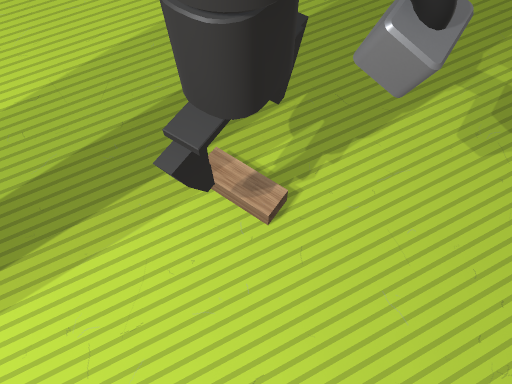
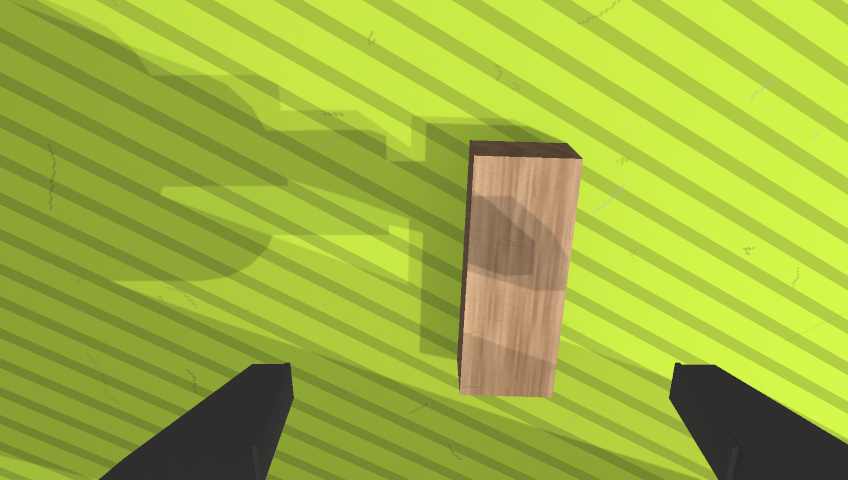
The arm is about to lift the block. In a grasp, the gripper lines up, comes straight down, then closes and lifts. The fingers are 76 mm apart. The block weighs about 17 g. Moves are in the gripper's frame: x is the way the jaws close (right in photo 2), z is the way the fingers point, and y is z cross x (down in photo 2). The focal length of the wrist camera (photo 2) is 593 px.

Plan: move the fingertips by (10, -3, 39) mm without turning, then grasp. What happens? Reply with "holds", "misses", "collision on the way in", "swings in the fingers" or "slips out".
holds

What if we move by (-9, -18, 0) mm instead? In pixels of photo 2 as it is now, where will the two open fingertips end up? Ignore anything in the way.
(236, 302) and (636, 301)

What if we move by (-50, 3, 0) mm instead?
(47, 390) and (419, 391)

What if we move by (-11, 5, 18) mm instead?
(266, 352) and (591, 352)
